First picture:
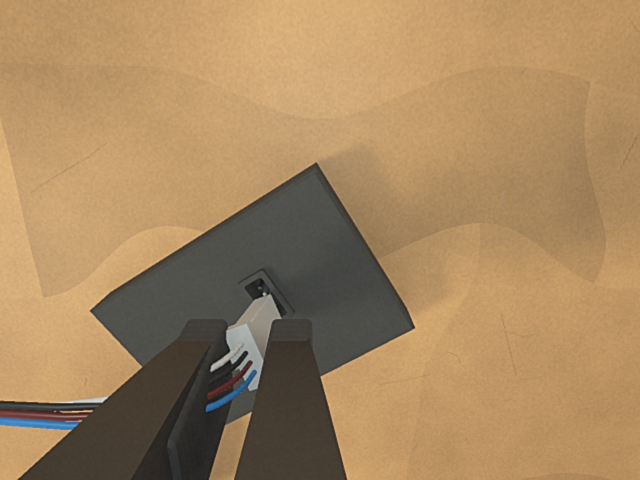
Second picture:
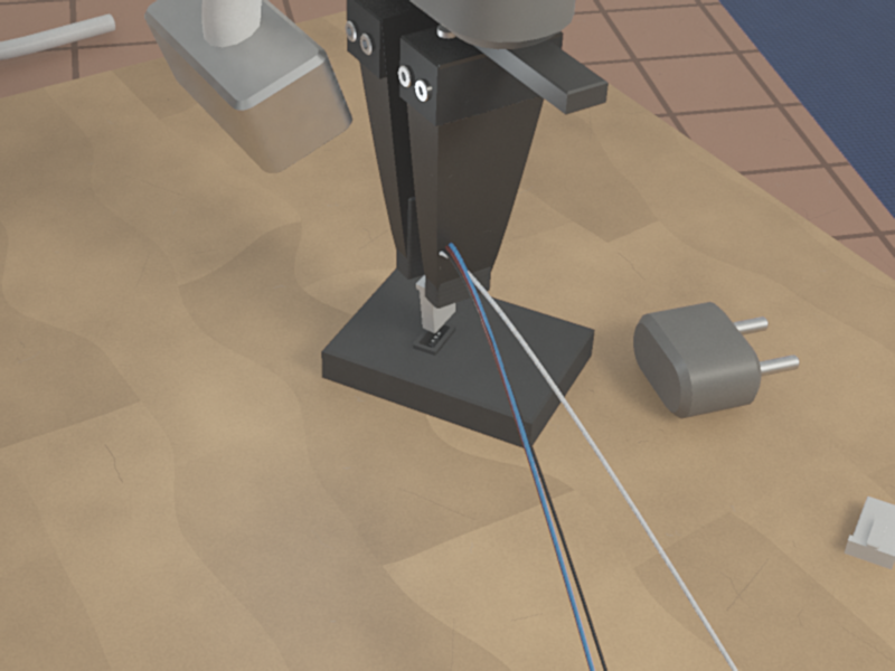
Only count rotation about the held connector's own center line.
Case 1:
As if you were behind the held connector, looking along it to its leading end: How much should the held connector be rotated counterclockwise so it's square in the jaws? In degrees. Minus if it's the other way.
-22.4
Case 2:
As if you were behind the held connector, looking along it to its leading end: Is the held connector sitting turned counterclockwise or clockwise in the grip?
counterclockwise
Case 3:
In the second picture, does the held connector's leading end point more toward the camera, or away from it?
away
